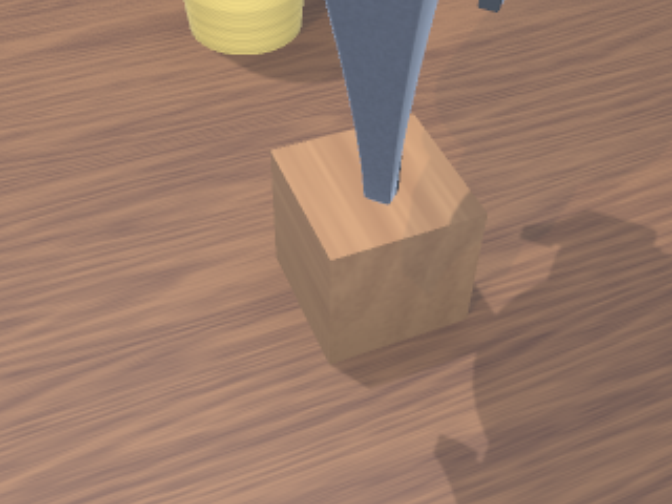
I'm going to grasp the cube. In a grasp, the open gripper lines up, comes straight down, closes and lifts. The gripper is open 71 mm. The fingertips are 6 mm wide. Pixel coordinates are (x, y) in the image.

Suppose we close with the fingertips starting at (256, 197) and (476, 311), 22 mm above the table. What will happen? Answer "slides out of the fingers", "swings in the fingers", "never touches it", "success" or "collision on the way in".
success
